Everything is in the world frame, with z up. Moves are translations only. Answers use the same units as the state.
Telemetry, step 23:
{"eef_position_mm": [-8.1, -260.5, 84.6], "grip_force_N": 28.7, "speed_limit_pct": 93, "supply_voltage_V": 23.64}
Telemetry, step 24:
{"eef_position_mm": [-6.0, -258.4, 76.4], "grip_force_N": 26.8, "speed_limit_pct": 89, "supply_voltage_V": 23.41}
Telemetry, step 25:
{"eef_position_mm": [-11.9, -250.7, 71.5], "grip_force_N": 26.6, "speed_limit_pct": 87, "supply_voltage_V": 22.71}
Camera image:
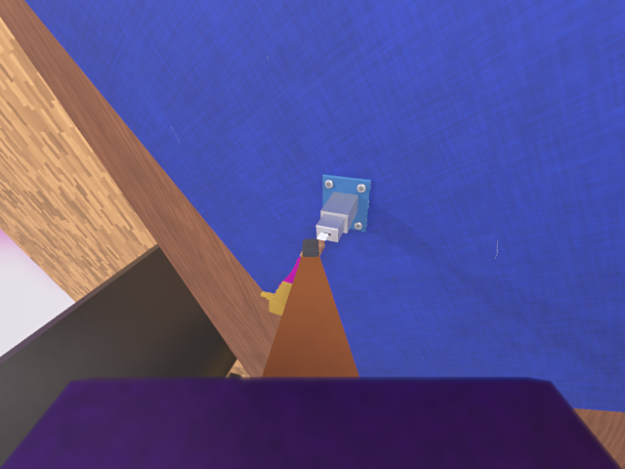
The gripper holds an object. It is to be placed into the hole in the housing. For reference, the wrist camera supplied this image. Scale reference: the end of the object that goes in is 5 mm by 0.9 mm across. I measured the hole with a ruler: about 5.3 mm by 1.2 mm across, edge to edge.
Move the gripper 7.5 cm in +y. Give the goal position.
[-11.9, -175.7, 71.5]
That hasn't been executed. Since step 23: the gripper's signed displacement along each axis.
[-3.8, 9.8, -13.1]
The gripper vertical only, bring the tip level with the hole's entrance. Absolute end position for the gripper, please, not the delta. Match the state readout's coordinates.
[-11.9, -250.7, 71.3]
